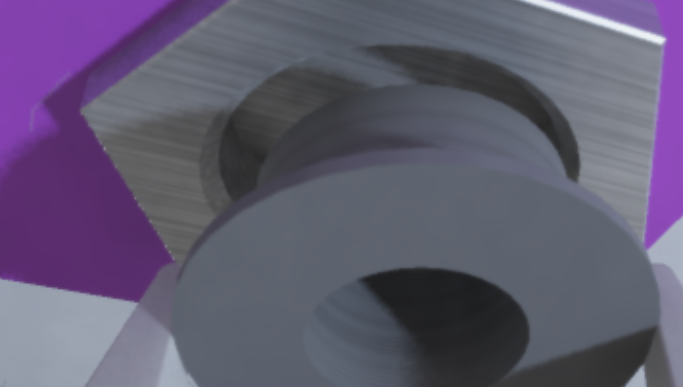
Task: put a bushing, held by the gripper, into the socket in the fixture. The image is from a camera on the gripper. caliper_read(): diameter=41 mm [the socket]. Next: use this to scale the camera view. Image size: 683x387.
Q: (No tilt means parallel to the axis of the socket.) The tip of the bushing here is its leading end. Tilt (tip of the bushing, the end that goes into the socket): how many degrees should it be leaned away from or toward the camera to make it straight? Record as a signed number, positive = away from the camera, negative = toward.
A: -7°
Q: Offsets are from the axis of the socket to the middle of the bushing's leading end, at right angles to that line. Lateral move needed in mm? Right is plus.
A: -3 mm
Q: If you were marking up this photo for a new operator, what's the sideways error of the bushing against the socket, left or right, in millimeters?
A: Right, 3 mm
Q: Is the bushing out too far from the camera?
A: Yes
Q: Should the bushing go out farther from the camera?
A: No
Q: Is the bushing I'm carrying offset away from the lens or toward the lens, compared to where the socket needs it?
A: It's offset away from the lens.
